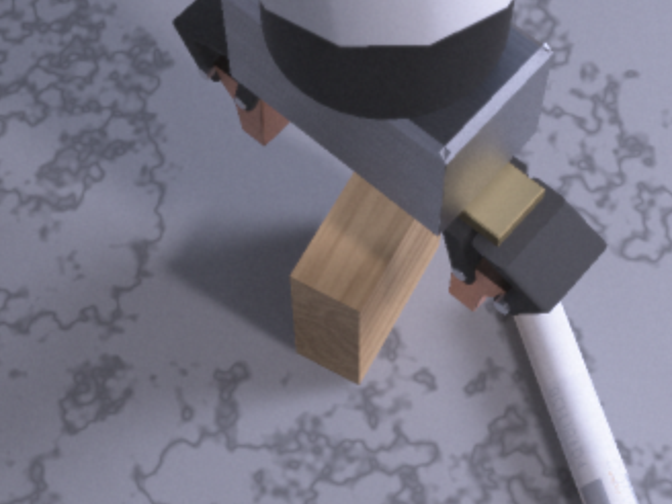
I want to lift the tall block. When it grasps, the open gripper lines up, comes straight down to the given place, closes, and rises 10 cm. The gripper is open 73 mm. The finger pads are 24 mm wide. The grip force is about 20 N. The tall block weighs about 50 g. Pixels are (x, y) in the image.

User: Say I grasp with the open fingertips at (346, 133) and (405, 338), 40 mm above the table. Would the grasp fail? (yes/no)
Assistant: no
